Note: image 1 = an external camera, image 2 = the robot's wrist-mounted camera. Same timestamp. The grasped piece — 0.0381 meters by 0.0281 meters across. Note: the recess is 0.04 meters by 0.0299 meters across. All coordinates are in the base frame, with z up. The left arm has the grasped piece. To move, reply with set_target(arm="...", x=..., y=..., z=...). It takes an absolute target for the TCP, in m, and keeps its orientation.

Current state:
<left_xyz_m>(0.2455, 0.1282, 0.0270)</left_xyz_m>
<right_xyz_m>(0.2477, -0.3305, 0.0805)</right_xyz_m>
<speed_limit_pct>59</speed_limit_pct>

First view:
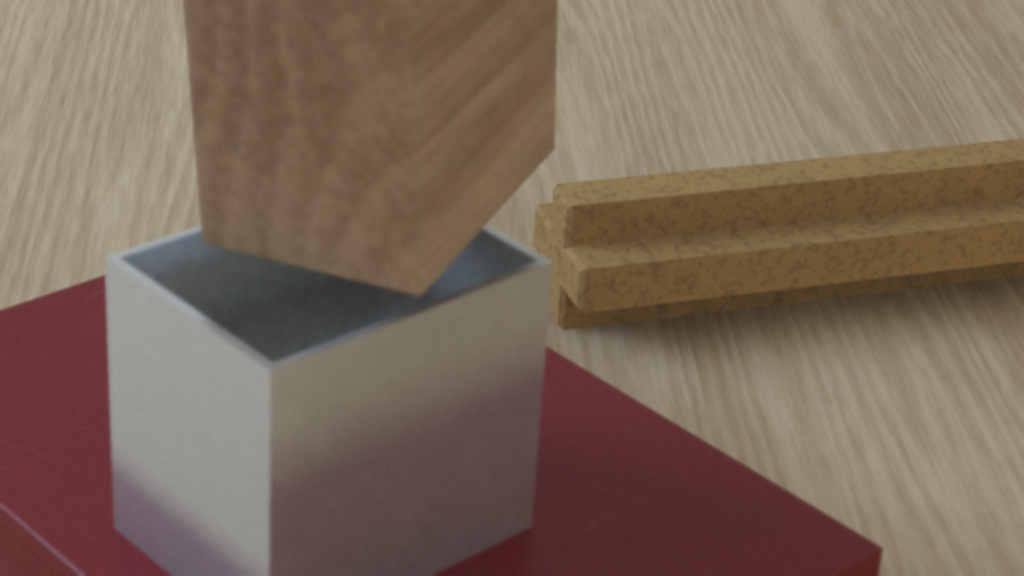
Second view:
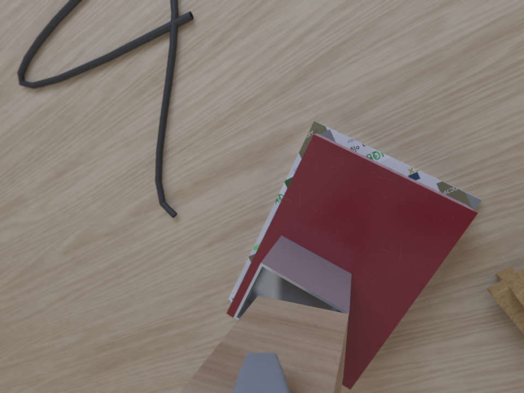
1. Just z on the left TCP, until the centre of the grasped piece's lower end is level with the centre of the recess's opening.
set_target(arm="left", x=0.2455, y=0.1282, z=0.0206)

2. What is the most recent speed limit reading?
59%
